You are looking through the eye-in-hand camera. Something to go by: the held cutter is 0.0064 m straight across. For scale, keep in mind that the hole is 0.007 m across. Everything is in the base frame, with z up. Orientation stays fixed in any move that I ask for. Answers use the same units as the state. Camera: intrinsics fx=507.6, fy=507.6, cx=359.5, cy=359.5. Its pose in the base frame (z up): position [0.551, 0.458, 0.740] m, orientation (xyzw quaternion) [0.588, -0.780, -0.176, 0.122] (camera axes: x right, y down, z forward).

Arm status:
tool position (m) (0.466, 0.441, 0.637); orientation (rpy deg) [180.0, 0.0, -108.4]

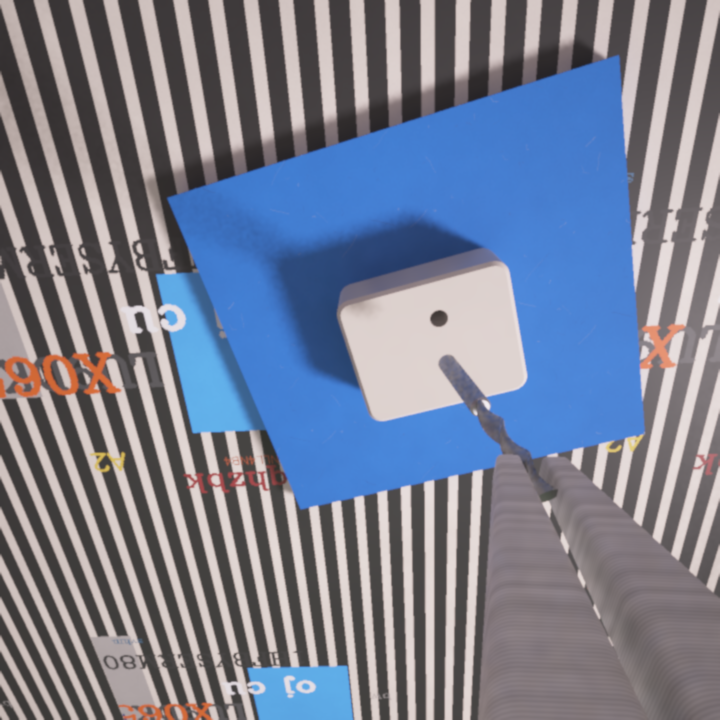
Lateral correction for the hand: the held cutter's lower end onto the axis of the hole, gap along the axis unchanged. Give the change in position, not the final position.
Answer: (0.008, -0.002, 0.000)
